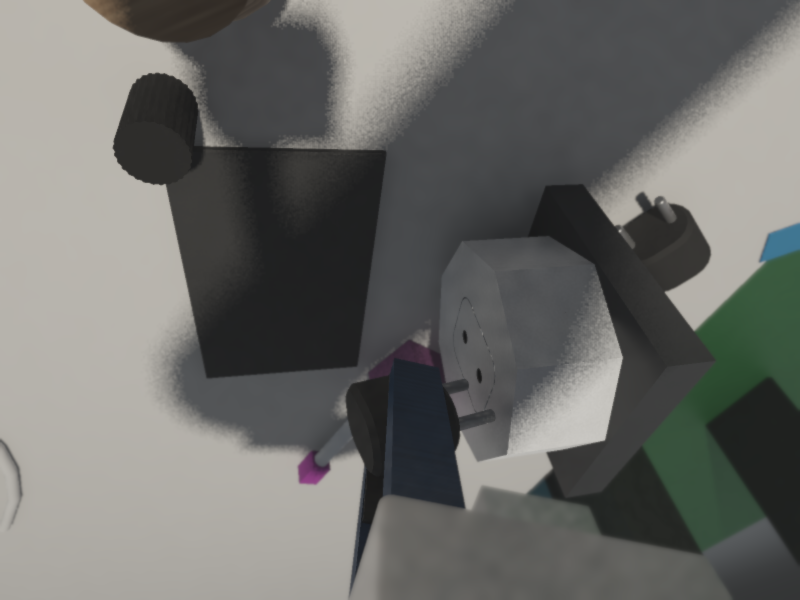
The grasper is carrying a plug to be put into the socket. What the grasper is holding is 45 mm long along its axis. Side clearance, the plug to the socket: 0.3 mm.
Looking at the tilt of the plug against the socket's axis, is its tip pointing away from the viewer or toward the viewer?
away
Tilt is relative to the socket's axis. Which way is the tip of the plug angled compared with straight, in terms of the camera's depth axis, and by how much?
Away from the camera, 7°
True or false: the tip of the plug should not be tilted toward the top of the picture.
True
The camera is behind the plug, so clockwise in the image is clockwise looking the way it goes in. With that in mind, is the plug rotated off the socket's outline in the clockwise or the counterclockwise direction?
It's rotated off in the counterclockwise direction.
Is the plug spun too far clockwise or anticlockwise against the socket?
anticlockwise
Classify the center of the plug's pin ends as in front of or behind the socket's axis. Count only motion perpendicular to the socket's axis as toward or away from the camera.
in front
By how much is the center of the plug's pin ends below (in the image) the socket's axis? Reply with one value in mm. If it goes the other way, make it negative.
16.1
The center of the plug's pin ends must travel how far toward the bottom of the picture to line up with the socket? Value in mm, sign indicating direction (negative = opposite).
-16.1
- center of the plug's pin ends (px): [479, 398]
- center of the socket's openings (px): [471, 355]
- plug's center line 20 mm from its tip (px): [428, 411]
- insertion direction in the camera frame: [0.98, -0.08, 0.20]
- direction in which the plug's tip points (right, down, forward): [0.93, -0.16, 0.33]
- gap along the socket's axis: 3.6 mm
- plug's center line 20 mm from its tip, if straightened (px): [425, 405]
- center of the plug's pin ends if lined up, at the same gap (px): [463, 356]
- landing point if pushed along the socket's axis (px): [488, 397]
